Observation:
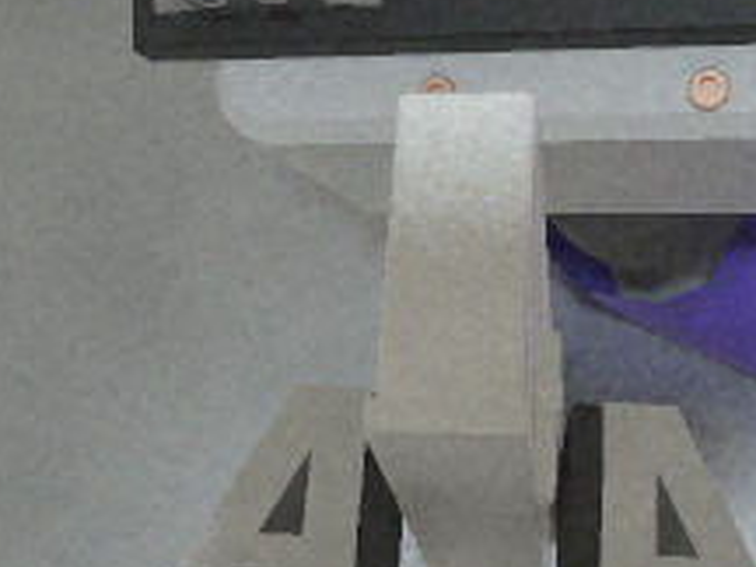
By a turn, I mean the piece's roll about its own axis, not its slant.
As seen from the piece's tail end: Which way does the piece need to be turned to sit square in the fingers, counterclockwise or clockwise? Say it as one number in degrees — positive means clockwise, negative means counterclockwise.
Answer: 5.6
